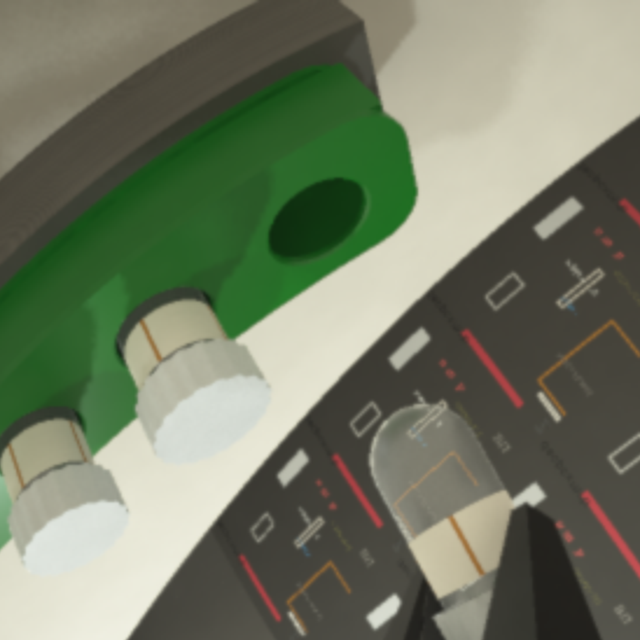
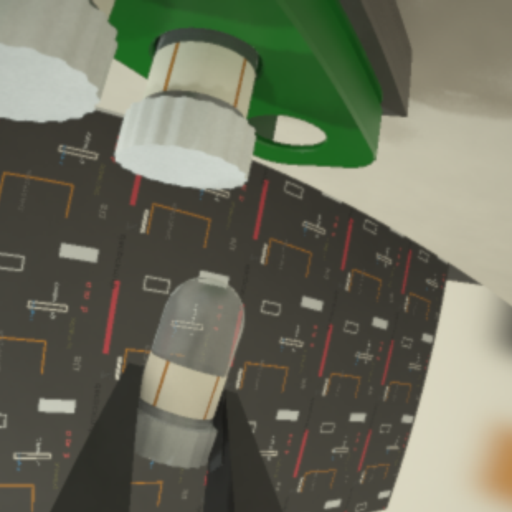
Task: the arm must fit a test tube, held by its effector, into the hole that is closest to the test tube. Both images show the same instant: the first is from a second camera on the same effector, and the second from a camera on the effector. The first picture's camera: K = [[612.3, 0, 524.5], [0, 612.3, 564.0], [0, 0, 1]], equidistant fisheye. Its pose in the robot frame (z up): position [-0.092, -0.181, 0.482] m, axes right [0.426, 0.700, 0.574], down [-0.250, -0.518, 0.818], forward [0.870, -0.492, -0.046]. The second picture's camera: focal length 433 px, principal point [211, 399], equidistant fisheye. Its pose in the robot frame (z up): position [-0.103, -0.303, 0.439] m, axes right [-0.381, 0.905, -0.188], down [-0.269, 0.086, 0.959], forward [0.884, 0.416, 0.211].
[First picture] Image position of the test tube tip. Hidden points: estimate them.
[400, 413]
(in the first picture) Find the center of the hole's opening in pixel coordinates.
[319, 222]
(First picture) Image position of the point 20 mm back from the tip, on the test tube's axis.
[441, 488]
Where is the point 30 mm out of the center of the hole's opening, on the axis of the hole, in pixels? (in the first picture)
[377, 300]
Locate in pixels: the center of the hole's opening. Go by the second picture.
[284, 134]
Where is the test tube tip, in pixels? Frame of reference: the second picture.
[216, 279]
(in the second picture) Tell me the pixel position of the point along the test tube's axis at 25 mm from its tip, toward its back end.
[191, 355]
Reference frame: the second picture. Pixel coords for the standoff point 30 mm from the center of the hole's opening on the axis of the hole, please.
[269, 216]
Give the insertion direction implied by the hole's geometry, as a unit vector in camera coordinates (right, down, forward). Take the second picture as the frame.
[0.19, -0.96, -0.21]
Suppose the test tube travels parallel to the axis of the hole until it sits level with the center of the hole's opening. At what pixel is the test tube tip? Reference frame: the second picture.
[248, 122]
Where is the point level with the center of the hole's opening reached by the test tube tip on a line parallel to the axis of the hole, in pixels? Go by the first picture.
[295, 261]
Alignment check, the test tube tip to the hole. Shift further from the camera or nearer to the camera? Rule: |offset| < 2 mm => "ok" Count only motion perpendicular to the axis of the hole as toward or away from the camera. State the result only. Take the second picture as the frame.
further
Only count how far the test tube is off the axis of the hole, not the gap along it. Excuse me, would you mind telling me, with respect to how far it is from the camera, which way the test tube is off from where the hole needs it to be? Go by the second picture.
Too near the camera
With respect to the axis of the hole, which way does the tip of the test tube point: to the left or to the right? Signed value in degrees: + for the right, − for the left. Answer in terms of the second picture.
+8
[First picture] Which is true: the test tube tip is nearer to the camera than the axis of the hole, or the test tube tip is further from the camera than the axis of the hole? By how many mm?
7.6 mm further
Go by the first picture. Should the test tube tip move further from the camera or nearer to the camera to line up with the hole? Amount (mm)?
7.6 mm nearer
